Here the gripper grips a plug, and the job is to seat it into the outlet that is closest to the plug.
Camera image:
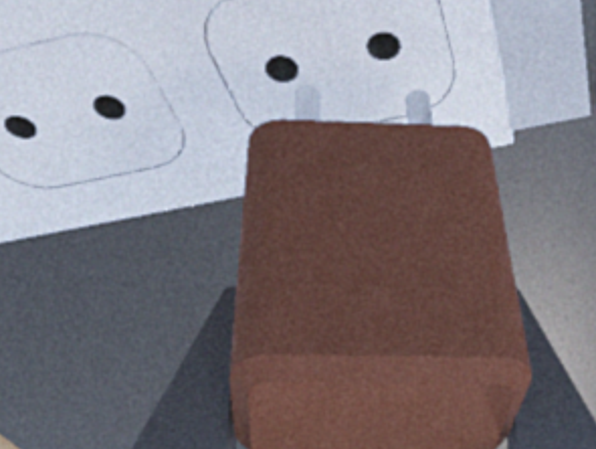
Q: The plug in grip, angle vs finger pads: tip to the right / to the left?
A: Left
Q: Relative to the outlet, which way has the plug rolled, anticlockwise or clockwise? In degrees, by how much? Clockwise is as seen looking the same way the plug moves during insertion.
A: 19° clockwise
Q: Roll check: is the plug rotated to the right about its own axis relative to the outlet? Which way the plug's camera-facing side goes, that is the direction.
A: Yes
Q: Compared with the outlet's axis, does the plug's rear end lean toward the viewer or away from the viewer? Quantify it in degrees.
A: 0°
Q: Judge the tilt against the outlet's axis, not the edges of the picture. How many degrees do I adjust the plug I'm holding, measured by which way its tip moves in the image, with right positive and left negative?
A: 2°
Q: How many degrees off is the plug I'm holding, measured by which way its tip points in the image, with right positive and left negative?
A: -2°
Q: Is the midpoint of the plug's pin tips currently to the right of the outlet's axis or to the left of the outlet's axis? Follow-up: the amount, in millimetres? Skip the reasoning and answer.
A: 5.5 mm right
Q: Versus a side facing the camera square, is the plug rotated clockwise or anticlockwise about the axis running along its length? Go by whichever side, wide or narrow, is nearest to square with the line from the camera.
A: Clockwise
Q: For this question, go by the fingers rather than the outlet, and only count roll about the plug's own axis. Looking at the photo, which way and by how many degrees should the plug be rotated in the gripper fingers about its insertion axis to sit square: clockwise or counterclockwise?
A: counterclockwise, 4°
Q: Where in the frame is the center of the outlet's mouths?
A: (332, 57)
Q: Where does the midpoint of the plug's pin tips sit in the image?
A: (362, 95)
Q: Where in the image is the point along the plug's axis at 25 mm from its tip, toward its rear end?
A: (367, 201)
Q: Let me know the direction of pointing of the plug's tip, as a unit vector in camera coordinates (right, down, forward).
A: [-0.04, -0.79, 0.62]
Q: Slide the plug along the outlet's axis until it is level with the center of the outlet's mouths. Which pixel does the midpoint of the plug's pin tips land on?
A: (363, 60)
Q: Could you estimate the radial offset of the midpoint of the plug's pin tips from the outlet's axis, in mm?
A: 5.6
